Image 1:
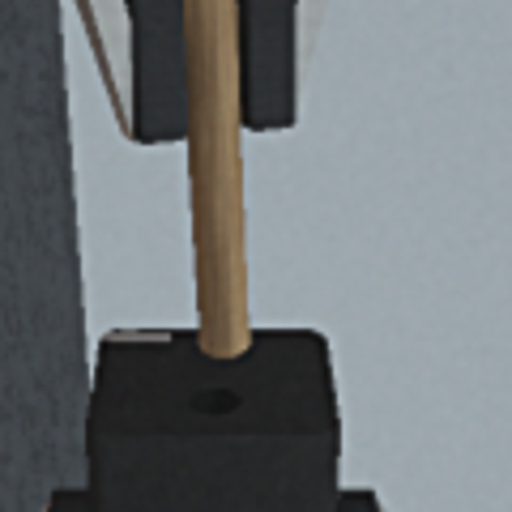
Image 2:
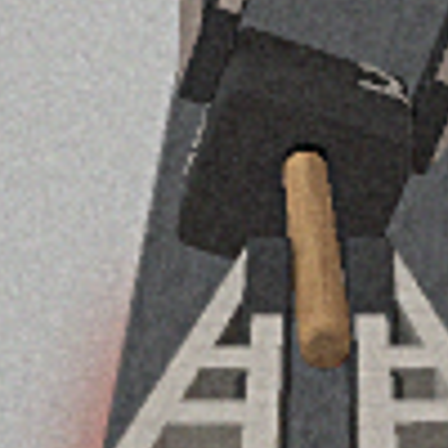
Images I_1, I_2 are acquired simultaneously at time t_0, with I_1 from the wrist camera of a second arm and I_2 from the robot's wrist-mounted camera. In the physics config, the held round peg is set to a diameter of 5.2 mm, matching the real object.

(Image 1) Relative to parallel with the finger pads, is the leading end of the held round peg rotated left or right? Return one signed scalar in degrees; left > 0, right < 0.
-3

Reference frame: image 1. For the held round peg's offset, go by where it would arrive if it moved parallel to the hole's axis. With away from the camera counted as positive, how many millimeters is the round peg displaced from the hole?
-3 mm

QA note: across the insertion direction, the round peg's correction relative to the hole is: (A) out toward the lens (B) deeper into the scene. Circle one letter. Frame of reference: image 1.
B

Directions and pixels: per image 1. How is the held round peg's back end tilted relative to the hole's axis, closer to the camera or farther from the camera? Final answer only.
Closer

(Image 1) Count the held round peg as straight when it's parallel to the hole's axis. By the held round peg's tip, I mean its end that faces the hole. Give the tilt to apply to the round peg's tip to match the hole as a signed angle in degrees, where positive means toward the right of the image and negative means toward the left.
-3°
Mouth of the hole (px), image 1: x=214, y=401
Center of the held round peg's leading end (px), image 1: x=224, y=348
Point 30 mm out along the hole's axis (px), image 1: x=214, y=135
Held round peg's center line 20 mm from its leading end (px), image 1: x=215, y=169
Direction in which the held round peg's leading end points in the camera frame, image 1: [0.05, 0.86, 0.51]
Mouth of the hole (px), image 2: x=307, y=161
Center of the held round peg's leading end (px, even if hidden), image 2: x=304, y=168
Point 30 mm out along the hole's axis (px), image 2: x=304, y=276
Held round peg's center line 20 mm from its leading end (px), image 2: x=313, y=241
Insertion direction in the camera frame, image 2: [-0.02, -0.38, 0.92]
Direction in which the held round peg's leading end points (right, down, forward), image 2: [-0.08, -0.36, 0.93]
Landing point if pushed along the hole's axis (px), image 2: x=305, y=142
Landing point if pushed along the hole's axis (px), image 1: x=224, y=413

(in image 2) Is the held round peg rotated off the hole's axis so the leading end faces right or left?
Left

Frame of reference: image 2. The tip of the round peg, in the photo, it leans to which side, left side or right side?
left
